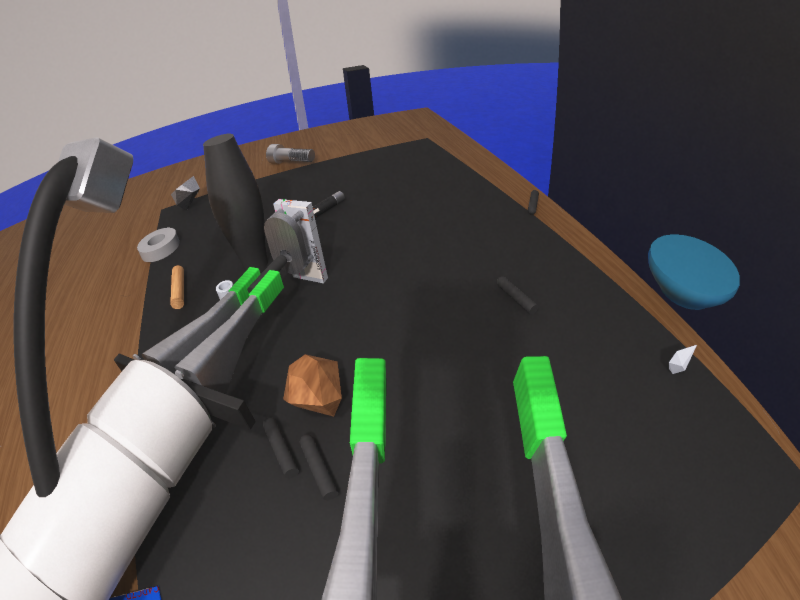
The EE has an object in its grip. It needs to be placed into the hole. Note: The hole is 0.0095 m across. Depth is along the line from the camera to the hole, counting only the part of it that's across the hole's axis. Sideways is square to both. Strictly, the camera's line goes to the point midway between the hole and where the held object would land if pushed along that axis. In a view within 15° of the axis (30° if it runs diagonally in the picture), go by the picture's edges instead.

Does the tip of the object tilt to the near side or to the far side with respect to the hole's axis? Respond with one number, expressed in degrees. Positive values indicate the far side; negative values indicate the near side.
0
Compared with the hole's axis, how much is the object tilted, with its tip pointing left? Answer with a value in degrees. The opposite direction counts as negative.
0
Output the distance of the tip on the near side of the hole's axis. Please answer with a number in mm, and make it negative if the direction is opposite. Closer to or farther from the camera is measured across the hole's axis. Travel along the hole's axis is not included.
1
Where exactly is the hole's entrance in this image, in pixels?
(286, 255)
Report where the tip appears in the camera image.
(284, 257)
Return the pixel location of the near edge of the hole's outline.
(289, 252)
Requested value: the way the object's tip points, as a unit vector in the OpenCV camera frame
[0.37, -0.63, 0.68]
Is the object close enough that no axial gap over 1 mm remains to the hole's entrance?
no
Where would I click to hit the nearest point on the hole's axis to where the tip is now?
(283, 258)
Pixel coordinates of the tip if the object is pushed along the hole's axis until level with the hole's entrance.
(286, 255)
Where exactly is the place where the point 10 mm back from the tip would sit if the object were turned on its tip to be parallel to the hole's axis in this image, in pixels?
(276, 266)
